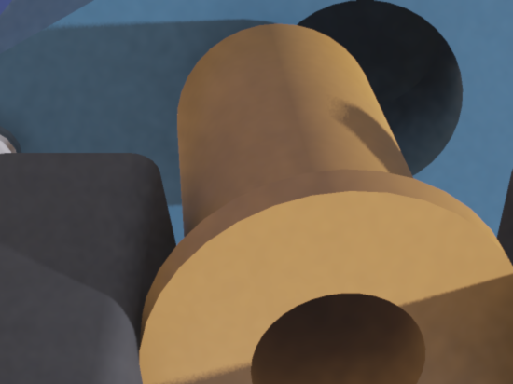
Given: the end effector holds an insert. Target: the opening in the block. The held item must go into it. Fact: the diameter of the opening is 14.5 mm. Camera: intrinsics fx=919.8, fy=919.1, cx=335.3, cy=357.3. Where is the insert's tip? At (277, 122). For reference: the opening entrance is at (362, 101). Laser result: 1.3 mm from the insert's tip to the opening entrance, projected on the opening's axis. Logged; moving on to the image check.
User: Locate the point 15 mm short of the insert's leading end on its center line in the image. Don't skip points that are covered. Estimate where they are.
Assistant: (304, 230)
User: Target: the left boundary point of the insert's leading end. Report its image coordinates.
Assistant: (177, 126)
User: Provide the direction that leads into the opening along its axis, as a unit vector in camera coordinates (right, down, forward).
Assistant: [0.00, -0.64, 0.77]
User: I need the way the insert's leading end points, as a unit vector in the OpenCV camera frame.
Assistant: [-0.16, -0.62, 0.76]
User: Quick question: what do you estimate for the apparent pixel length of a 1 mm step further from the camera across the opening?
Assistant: 13.0
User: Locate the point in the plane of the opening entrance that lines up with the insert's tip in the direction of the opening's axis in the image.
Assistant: (277, 115)
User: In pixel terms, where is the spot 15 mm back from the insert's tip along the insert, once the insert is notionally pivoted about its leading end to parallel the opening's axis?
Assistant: (264, 233)
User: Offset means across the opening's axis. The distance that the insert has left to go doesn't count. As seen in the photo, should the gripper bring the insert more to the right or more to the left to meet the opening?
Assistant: It should bring it more to the right.
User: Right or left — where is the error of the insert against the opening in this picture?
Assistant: Left
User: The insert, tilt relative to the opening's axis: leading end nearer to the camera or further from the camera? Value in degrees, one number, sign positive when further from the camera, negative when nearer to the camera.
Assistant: 1
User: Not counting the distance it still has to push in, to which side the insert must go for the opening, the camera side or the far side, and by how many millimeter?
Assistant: To the camera side, 1.3 mm.
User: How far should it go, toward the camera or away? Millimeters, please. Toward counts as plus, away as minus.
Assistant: +1.3 mm
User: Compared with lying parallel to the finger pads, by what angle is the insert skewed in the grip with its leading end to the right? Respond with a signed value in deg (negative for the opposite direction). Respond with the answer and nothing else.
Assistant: -9
